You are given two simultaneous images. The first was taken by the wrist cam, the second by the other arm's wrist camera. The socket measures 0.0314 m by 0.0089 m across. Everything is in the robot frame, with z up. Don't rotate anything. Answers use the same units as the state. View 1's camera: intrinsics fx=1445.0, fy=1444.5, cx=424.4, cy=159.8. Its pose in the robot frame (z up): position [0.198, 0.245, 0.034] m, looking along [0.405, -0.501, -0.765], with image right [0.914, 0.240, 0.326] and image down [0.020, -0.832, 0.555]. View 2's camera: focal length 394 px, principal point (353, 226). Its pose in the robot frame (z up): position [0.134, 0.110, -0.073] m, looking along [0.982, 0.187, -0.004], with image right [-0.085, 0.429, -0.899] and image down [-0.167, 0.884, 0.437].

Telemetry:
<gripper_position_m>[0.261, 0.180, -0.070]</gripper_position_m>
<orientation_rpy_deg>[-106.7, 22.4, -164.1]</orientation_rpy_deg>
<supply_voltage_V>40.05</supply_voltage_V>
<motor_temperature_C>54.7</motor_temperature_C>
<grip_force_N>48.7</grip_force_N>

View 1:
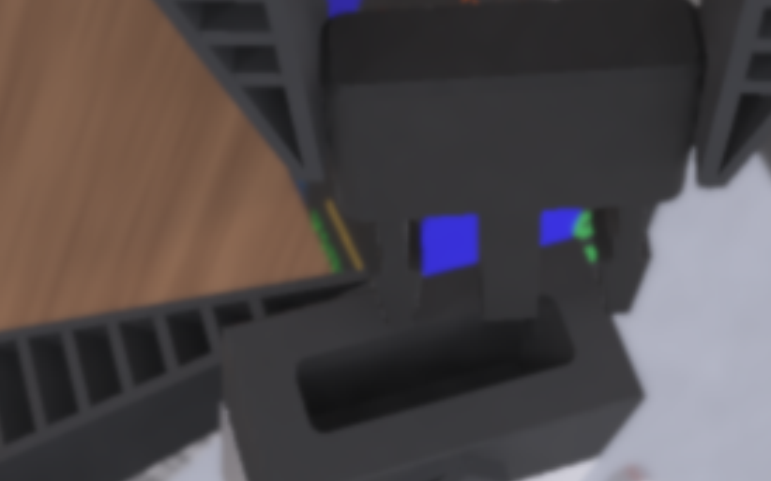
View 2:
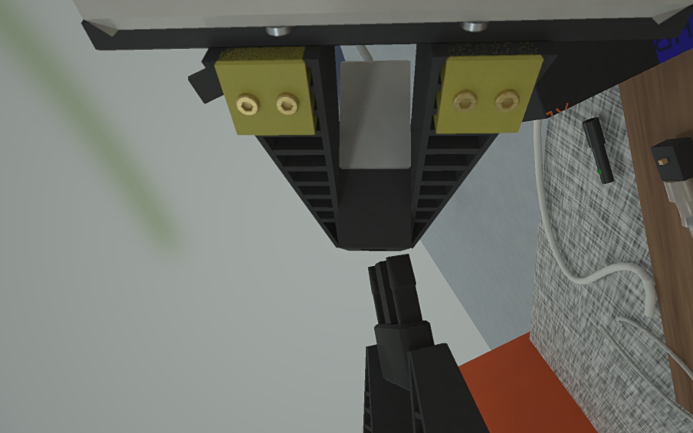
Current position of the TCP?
[0.261, 0.180, -0.070]
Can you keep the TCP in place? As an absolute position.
[0.261, 0.180, -0.070]
